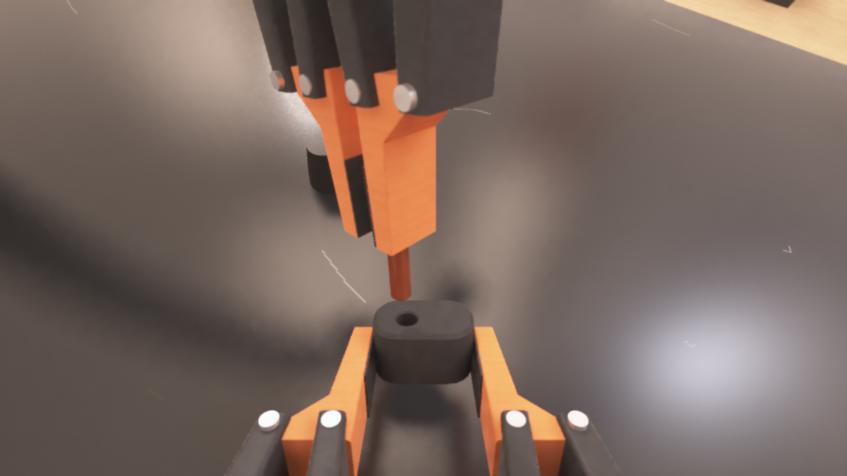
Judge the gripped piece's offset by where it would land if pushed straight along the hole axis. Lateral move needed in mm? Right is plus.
2 mm

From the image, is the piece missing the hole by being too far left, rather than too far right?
Yes

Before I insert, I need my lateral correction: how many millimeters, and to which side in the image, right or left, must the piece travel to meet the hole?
2 mm, right

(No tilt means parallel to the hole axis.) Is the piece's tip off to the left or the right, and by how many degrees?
The right, 2.1°

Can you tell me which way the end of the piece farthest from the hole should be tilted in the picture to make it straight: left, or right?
Right

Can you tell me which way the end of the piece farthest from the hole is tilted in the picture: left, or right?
Left

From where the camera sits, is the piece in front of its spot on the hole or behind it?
in front

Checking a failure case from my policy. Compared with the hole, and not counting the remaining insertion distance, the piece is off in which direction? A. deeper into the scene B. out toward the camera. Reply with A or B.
B
